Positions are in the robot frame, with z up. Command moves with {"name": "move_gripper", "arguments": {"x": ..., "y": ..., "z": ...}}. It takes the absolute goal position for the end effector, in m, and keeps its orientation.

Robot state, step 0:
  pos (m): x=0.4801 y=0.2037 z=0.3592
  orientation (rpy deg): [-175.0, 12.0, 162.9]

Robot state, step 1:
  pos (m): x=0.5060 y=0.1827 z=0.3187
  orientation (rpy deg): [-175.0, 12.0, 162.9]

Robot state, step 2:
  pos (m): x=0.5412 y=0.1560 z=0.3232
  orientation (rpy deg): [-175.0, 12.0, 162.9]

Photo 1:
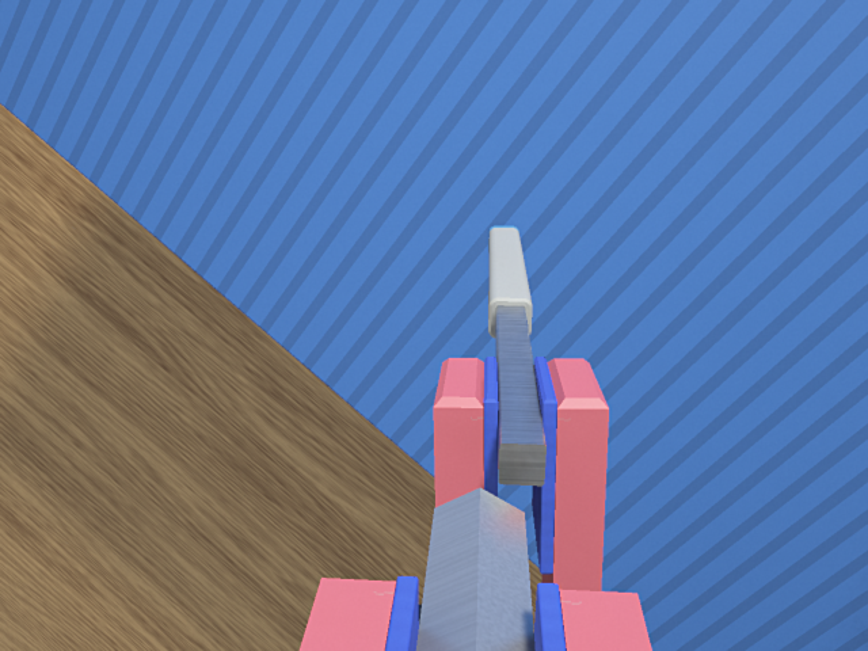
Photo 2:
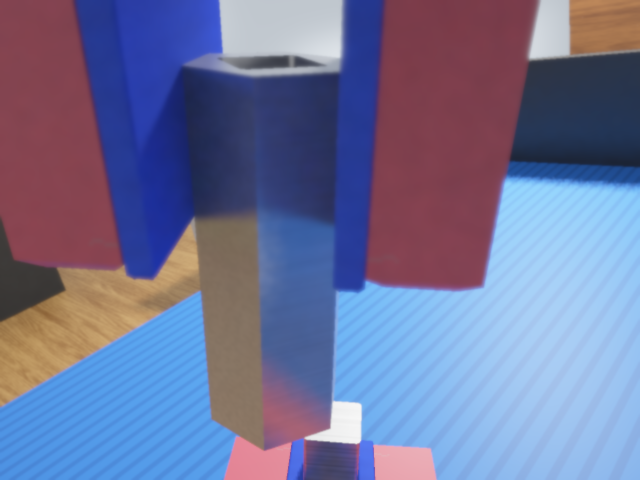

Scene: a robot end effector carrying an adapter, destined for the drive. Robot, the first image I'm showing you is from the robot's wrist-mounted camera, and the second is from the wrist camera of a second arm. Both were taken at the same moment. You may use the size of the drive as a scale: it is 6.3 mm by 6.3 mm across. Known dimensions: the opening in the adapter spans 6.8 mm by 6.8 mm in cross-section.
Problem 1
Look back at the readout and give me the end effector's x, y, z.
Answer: x=0.5412 y=0.1560 z=0.3232
